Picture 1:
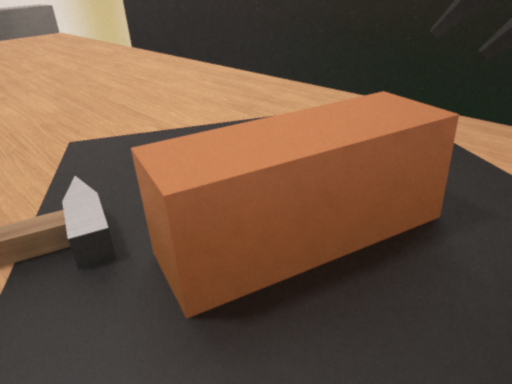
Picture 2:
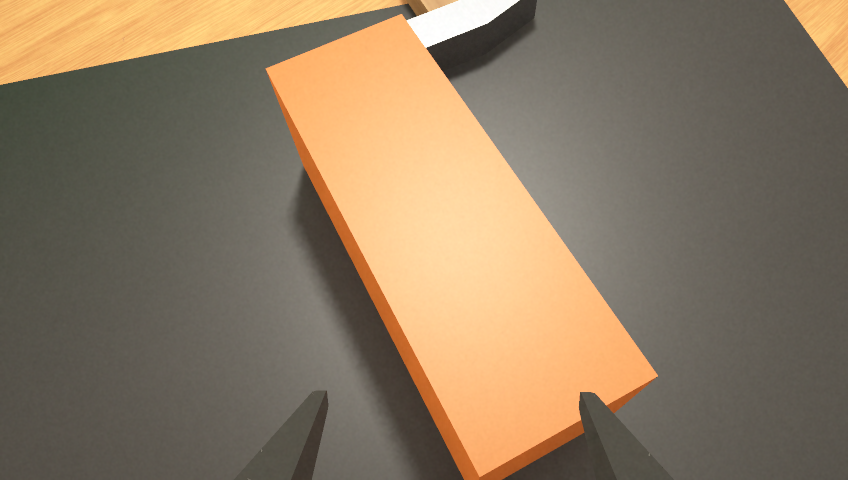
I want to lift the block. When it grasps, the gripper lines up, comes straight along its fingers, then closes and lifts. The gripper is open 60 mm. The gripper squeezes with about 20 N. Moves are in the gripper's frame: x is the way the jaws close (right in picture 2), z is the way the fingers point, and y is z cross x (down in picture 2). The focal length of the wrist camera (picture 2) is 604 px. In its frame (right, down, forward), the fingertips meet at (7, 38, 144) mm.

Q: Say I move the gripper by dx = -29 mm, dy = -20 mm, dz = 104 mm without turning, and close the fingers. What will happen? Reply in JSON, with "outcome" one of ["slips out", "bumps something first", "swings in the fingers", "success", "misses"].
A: {"outcome": "bumps something first"}
